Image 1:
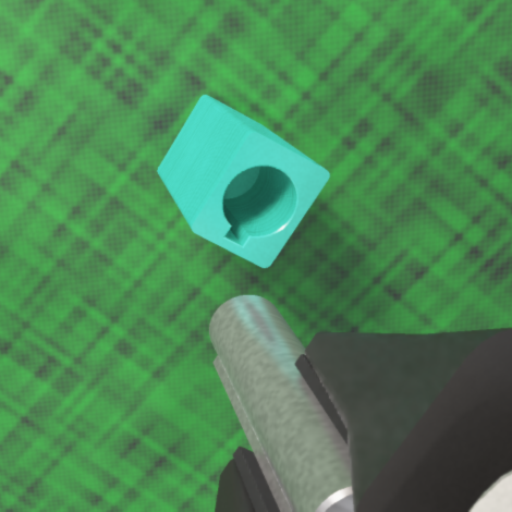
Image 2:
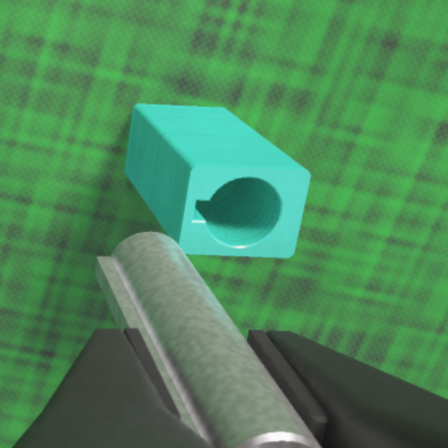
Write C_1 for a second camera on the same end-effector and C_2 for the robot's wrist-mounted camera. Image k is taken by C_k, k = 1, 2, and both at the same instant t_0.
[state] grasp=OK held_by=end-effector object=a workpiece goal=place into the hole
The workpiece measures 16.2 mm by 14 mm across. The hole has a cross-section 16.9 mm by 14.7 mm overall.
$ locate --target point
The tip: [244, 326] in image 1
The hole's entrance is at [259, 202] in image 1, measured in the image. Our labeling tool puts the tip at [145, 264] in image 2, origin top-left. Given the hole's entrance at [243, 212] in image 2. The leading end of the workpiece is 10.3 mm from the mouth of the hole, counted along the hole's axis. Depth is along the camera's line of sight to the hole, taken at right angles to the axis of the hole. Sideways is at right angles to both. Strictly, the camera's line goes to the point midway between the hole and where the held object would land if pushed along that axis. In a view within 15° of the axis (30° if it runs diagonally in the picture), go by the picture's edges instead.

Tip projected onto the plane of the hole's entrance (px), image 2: [130, 239]
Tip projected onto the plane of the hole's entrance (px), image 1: [230, 302]
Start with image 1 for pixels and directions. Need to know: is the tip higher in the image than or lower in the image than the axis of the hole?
Lower
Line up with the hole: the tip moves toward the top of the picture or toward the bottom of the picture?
Up
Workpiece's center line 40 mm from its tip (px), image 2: [229, 408]
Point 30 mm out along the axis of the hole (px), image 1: [316, 261]
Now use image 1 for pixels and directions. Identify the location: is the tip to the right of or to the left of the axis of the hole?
Left
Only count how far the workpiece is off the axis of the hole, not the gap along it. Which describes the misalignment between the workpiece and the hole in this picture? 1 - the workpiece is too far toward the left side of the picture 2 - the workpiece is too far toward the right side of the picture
1
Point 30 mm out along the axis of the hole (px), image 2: [320, 292]
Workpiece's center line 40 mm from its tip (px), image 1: [323, 461]
